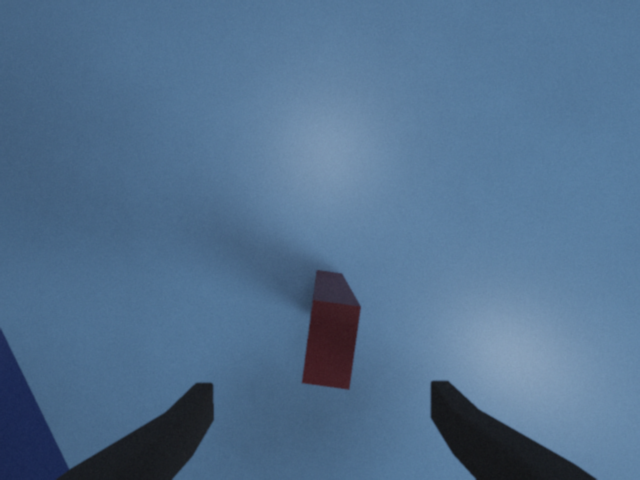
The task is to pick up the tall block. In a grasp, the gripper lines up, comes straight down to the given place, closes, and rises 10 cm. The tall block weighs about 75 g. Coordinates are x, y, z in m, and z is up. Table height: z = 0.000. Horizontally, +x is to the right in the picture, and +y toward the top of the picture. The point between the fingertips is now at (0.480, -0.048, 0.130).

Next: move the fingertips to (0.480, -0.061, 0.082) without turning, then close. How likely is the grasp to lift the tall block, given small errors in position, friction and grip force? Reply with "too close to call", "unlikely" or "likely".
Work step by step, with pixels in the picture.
Open fingertips: (242, 381) and (400, 379)
Their height above the table: 0.082 m
Way in: clear.
Between the pads: nothing. They close 0.005 m to the side of it.
Answer: unlikely

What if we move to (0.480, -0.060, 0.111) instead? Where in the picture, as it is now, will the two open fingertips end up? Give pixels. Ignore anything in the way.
(227, 407) and (416, 405)

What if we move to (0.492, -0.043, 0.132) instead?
(242, 391) and (463, 389)

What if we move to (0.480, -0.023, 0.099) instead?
(234, 317) and (409, 315)

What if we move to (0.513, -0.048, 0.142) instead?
(297, 419) and (536, 416)

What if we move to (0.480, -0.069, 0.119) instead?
(222, 438) and (421, 436)

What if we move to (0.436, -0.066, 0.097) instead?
(144, 404) and (316, 403)

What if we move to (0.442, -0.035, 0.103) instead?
(149, 344) and (328, 343)
